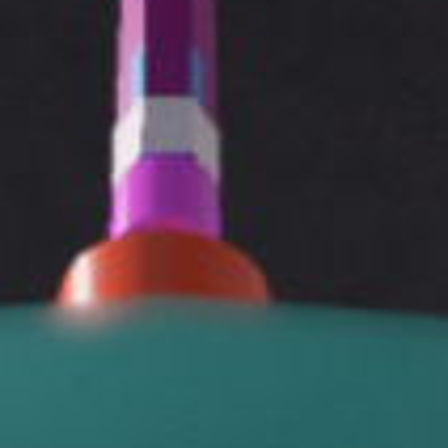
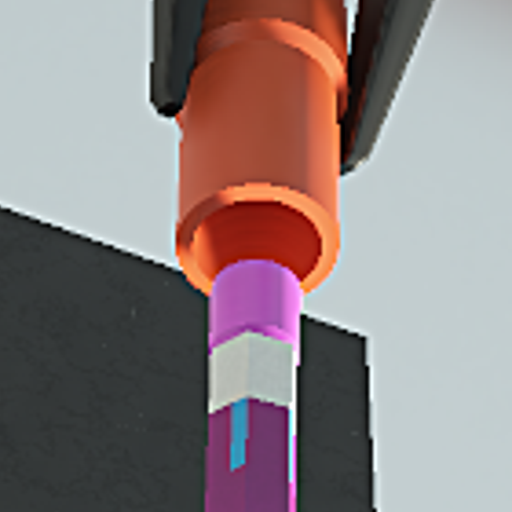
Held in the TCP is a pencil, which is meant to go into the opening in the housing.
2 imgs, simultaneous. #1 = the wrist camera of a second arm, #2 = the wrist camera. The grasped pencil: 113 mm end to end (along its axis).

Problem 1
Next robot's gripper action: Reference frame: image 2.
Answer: It's lined up and straight, so guide it straight in.

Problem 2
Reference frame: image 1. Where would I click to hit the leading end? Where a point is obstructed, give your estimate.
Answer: (165,263)

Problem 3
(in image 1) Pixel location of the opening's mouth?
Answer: (164,305)

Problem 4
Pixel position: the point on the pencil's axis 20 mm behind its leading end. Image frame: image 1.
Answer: (166,133)

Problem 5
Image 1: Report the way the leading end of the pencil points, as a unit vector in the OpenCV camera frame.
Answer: [-0.01, 0.80, -0.60]

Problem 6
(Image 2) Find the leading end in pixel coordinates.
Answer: (256,286)

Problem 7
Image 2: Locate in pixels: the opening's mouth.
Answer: (257,249)

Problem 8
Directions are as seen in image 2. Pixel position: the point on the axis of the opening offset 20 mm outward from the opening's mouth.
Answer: (255,382)

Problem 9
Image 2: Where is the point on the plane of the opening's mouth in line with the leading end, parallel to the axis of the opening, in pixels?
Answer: (256,249)

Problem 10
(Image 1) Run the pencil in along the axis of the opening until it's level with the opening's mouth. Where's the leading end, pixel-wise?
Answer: (165,305)
